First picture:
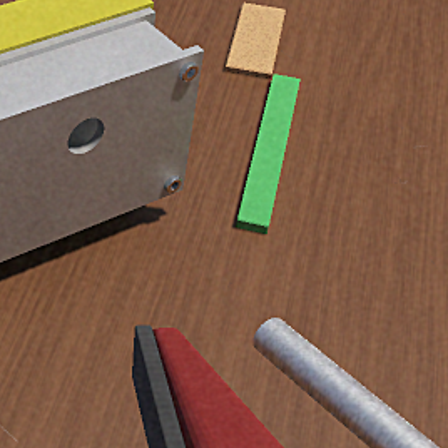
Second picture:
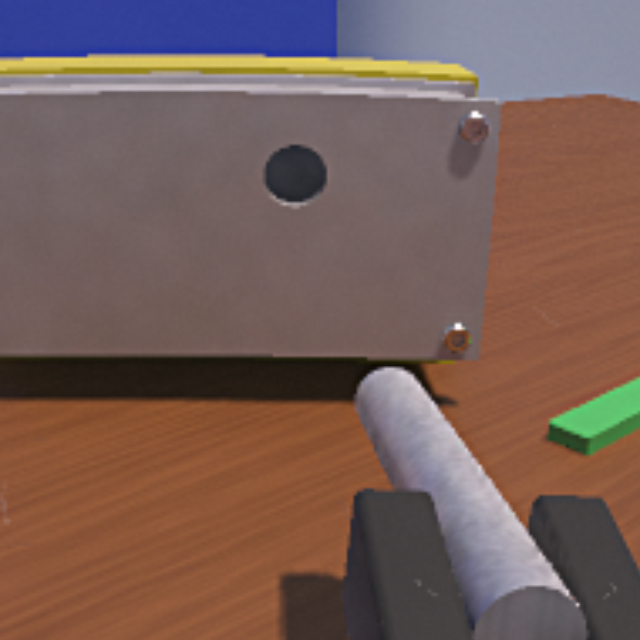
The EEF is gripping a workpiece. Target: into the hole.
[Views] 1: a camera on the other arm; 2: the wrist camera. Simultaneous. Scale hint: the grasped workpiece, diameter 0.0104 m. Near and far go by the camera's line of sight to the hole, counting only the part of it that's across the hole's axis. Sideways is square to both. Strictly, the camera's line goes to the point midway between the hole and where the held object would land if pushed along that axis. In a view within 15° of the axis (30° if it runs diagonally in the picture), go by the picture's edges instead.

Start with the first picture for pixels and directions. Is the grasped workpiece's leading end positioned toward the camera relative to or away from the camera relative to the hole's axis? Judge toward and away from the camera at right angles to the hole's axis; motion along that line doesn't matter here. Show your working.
The first picture: leading end at (268, 334), hole at (86, 136)
The second picture: leading end at (389, 401), hole at (295, 176)
Let g be the gap along the axis, d the offset away from the first picture's camera, and s the offset to the right in the first picture
s ≈ -2.5 mm
In the first picture it looks 71.4 mm out along the axis: 0.77 g + 0.64 d = 71.4
In the second picture it looks 36.0 mm out along the axis: 0.23 g + 0.94 d - 0.25 s = 36.0
Solving: g = 77.1 mm, d = 18.8 mm
So: Away

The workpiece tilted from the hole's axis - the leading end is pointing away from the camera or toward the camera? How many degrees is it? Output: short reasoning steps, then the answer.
If it were straight, the workpiece would be seen about 65° from end-on
It's seen about 57° from end-on
Its rear end leans 65 - 57 = 8° toward the camera, so its leading end points away from the camera
So: Away, 8°

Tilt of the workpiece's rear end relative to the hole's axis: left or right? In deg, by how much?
Right, 5°
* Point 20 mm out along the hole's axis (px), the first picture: (123, 173)
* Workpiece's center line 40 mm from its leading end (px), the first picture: (382, 429)
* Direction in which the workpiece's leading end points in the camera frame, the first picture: [-0.48, -0.44, 0.76]
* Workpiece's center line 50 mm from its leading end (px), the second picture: (456, 514)
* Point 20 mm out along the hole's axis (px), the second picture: (303, 198)
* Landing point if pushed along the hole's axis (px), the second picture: (336, 256)
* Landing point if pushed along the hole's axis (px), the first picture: (107, 169)

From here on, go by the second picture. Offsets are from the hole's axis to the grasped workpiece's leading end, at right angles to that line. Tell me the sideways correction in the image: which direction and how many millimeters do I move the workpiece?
Left, 2.2 mm
